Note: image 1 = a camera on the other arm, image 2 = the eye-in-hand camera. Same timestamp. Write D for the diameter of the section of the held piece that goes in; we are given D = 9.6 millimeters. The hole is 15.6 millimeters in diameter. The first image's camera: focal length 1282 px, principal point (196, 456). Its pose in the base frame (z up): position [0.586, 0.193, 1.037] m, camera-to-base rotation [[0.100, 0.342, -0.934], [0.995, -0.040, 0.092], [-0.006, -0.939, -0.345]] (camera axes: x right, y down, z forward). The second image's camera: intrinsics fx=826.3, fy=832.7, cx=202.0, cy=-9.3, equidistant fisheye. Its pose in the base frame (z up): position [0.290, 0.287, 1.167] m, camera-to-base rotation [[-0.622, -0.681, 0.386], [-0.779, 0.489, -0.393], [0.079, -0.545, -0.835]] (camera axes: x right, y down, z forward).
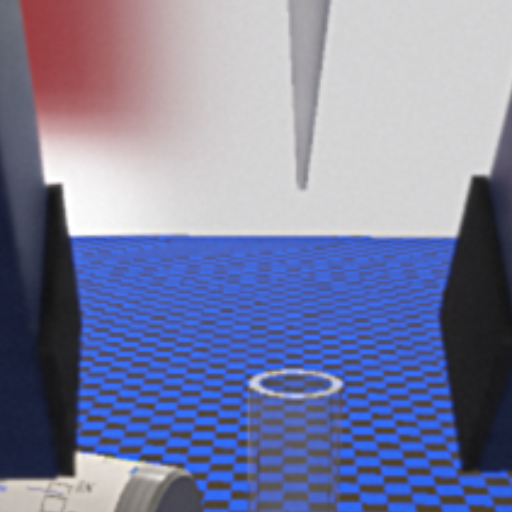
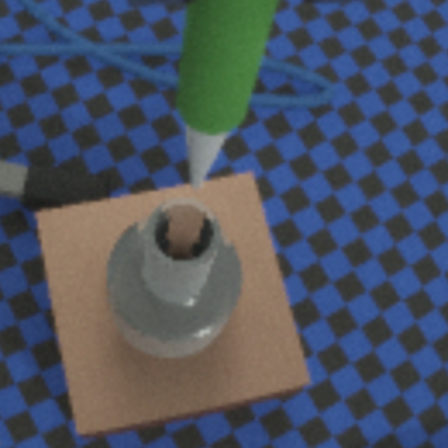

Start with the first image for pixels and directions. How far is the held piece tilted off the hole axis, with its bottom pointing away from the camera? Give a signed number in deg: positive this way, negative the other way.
-1
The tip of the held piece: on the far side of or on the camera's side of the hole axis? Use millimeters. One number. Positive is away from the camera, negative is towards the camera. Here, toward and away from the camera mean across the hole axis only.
1.3
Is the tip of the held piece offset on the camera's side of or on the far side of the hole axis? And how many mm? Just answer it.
1.3 mm to the far side
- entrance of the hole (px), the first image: (295, 383)
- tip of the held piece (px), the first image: (301, 189)
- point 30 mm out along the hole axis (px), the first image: (298, 241)
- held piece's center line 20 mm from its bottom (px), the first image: (305, 85)
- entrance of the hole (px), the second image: (183, 232)
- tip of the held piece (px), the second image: (195, 185)
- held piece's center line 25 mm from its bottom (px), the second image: (203, 143)
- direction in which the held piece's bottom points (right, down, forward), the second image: [-0.07, 0.53, 0.85]
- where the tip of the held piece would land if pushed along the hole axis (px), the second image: (184, 237)
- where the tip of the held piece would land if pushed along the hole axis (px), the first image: (297, 381)
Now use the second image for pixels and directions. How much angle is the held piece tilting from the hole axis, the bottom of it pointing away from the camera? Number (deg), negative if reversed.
1
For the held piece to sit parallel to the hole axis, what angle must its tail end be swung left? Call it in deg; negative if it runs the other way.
0
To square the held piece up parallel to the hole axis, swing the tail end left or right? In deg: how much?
0 degrees
